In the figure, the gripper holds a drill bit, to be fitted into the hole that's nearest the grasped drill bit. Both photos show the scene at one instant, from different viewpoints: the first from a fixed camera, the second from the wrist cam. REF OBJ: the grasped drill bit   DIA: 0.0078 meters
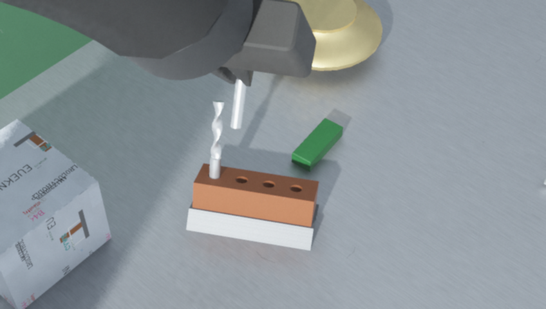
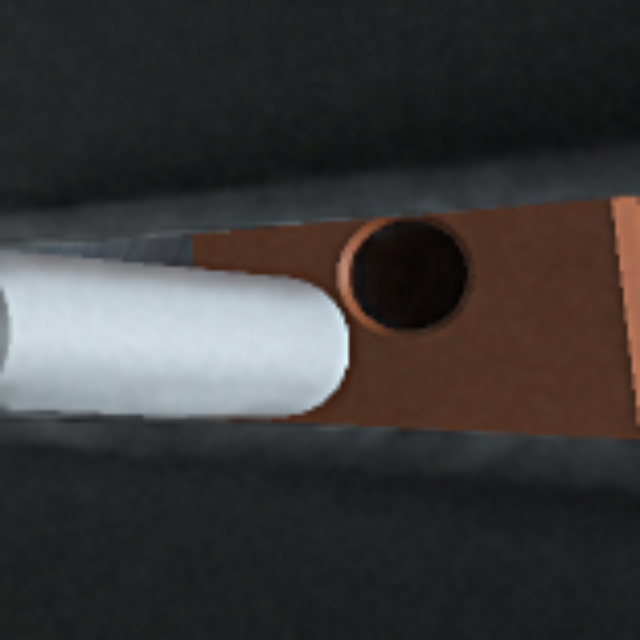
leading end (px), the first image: (235, 127)
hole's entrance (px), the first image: (241, 179)
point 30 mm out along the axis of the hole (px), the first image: (244, 143)
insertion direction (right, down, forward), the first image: [-0.08, 0.87, 0.48]
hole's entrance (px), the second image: (405, 275)
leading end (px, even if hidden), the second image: (287, 346)
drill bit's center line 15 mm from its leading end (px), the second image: (156, 340)
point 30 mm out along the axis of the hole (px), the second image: (310, 248)
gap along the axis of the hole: 41.5 mm
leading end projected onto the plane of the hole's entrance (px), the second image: (424, 361)
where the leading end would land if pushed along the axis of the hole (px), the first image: (232, 179)
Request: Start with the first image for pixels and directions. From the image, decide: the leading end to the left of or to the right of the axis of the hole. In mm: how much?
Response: 6.5 mm left
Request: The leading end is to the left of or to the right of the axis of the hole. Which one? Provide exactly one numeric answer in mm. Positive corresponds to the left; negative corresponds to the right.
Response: 6.5
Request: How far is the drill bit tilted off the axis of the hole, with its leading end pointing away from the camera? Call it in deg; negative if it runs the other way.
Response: -11
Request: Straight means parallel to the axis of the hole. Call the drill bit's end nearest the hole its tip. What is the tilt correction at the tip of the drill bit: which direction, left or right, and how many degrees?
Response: Right, 3°
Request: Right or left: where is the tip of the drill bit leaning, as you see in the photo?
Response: left
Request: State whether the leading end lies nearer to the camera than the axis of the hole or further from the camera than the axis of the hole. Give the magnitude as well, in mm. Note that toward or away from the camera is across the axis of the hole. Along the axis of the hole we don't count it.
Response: 0.5 mm further
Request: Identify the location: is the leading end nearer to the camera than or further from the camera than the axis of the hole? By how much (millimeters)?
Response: 0.5 mm further
